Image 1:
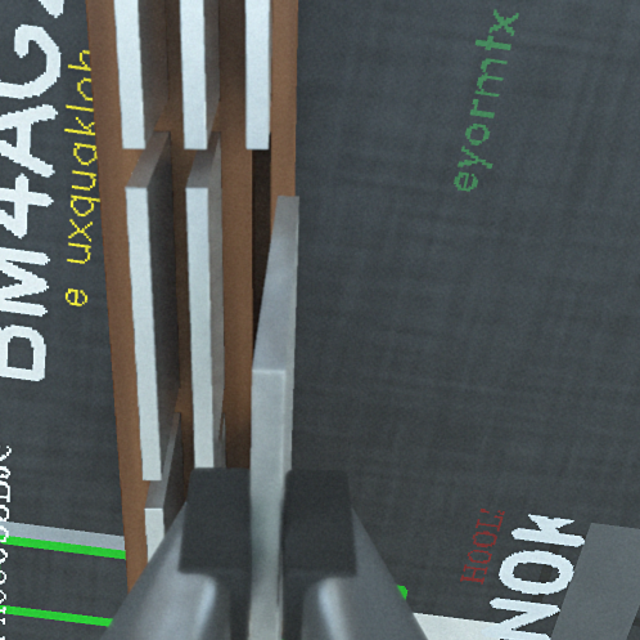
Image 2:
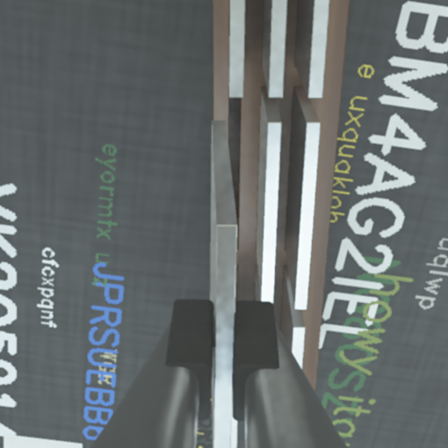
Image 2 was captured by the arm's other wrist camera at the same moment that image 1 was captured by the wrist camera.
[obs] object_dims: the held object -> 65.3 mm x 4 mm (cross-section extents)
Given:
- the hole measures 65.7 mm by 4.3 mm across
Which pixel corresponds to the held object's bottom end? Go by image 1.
(284,352)

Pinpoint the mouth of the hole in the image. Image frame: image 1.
(261,268)

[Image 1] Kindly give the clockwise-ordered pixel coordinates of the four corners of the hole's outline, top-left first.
(251,132), (271,132), (269,389), (252,389)

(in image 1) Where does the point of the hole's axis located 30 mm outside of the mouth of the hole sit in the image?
(258,320)

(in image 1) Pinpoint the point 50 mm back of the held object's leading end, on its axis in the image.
(271,496)

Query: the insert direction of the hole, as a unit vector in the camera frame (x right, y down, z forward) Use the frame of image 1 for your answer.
[0.03, -0.44, 0.90]

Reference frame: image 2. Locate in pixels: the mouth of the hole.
(234,173)

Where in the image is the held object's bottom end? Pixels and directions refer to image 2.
(217,221)

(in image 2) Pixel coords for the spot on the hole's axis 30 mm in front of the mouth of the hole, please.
(234,206)

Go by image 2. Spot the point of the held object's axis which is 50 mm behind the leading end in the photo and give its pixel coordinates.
(221,309)

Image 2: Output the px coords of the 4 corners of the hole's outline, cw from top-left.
(229,86), (241,86), (238,249), (227,249)

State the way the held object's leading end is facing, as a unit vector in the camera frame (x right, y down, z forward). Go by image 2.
[-0.01, -0.43, 0.90]

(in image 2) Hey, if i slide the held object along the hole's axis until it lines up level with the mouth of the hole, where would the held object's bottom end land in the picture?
(219,170)

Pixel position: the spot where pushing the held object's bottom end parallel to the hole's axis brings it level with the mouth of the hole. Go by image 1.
(284,272)

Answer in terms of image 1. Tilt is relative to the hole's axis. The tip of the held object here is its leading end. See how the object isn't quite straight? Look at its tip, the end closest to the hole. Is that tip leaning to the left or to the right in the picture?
Right

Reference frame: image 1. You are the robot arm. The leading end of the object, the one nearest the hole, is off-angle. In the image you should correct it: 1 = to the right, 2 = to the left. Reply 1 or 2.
2

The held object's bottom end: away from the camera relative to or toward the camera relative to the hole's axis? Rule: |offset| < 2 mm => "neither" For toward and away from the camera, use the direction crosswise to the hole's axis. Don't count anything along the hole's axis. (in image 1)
neither

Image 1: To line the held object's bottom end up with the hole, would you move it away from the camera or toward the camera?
toward

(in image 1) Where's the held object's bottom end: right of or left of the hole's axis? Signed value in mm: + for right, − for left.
+5.5

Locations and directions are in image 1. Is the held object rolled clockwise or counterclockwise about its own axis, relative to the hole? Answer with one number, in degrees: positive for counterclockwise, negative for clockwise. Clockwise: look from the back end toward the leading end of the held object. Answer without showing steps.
-0.7

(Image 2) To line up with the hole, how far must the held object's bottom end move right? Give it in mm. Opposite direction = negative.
+5.5

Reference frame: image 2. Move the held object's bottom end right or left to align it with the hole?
right
